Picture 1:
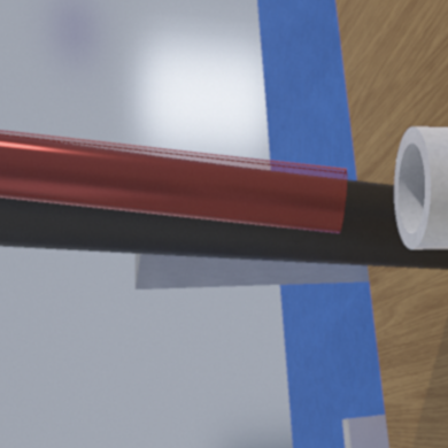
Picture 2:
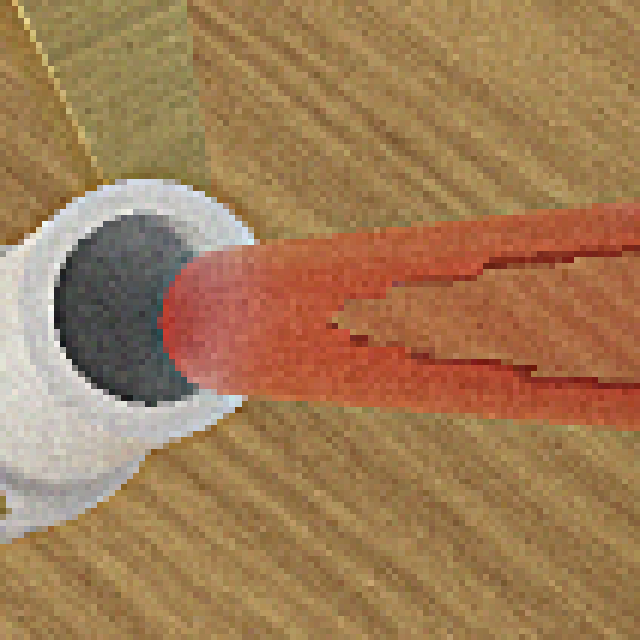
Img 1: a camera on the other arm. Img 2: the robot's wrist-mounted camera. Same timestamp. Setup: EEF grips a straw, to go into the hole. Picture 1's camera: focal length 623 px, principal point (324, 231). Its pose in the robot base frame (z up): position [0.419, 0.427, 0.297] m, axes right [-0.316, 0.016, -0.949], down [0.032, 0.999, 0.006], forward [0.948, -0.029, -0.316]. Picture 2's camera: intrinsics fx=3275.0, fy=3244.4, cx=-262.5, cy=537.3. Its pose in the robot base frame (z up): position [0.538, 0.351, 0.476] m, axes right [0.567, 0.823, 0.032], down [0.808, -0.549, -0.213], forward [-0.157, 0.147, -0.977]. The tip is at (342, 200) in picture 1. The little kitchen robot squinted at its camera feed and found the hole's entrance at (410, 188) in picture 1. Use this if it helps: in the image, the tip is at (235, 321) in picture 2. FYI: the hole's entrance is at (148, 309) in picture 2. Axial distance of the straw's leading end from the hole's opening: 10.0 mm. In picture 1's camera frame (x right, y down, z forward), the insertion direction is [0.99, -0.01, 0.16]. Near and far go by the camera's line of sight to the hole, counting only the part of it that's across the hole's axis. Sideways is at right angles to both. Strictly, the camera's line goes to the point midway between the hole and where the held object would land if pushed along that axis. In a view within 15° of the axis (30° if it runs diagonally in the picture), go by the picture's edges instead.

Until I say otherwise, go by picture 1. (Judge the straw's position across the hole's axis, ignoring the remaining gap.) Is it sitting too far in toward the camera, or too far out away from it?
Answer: Too far out away from it
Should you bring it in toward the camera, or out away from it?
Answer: In toward the camera
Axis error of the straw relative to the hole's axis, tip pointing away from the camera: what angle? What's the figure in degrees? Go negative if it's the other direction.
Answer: -6
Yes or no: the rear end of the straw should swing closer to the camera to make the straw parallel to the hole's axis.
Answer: Yes
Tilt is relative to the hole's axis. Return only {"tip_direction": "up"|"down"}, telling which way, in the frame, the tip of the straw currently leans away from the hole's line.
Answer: {"tip_direction": "down"}
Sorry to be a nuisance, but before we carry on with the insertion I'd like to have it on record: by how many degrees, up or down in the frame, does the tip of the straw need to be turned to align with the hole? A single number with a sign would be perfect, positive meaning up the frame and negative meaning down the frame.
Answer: +6°
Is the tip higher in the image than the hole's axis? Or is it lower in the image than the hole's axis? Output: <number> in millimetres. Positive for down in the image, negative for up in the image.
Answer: 2
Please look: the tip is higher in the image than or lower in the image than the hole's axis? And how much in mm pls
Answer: Lower, 2 mm
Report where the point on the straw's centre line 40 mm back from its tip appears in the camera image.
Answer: (83, 172)
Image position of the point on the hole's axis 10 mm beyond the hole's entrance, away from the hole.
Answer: (346, 188)
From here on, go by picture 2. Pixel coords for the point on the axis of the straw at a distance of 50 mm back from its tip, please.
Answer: (450, 318)
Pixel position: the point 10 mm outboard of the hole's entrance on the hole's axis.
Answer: (185, 287)
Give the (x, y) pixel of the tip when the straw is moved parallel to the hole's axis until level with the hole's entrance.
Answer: (196, 341)
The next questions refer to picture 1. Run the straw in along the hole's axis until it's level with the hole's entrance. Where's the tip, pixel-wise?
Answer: (403, 200)
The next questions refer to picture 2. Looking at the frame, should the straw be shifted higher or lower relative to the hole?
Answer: Higher
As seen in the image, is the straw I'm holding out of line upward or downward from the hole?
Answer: downward
